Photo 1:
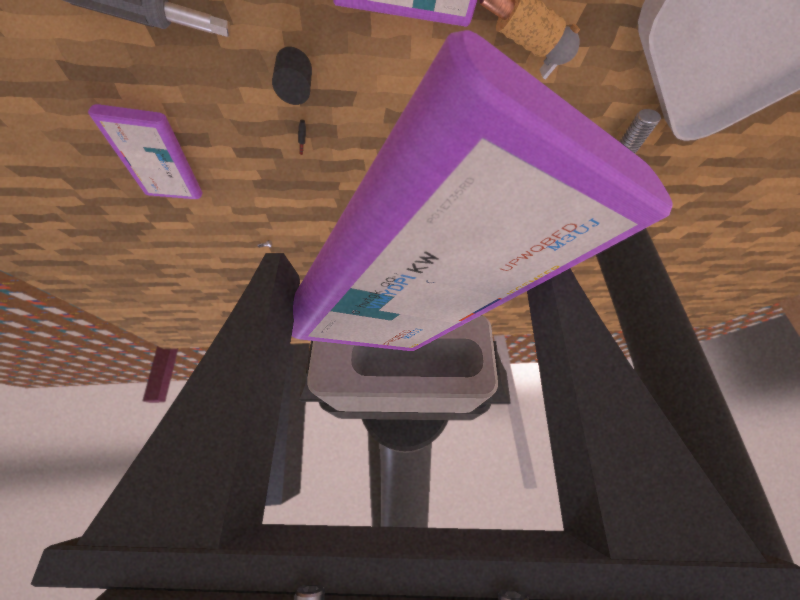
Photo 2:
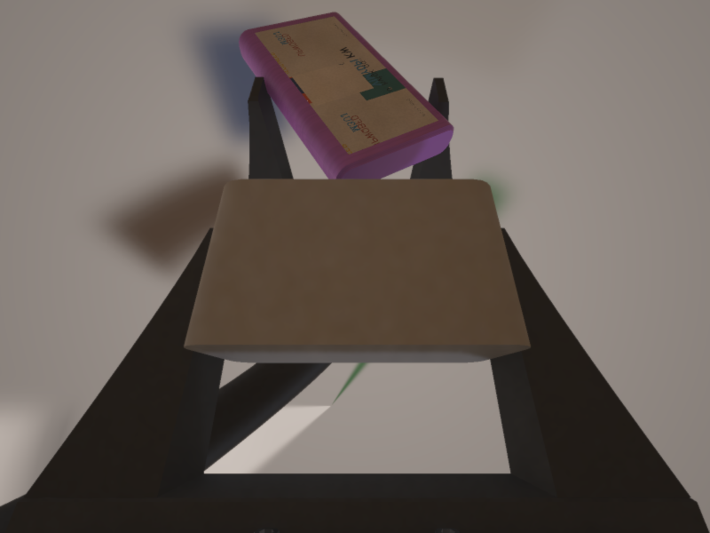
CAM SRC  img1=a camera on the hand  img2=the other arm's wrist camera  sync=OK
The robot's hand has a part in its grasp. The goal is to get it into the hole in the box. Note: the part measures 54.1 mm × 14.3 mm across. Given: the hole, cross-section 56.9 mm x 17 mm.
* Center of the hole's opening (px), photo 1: (416, 356)
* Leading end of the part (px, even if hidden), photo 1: (358, 328)
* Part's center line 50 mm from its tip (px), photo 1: (437, 262)
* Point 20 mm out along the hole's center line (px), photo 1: (418, 341)
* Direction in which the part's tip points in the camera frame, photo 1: [-0.51, 0.41, 0.76]
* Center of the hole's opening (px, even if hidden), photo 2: (339, 218)
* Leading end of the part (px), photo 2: (399, 160)
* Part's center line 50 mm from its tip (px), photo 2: (334, 84)
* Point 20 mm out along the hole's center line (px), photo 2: (340, 174)
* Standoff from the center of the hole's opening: 23.3 mm
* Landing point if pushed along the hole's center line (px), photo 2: (403, 212)
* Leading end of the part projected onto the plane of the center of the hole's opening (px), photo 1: (366, 347)

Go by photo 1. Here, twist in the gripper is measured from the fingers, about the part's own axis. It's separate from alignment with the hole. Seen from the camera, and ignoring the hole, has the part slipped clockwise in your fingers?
No

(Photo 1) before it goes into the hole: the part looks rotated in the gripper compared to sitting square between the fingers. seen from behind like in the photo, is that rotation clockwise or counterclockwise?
counterclockwise

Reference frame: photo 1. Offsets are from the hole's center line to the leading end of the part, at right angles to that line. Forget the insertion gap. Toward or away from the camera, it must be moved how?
Toward the camera

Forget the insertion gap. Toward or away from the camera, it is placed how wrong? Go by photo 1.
Too far away from the camera

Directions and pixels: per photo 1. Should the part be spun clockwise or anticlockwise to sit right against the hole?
clockwise

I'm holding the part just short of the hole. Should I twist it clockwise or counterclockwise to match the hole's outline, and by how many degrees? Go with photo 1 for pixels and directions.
Clockwise, 5 degrees.

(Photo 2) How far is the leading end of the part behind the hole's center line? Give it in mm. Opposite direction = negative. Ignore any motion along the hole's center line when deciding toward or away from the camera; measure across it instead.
-2.5

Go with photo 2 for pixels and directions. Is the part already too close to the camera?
Yes
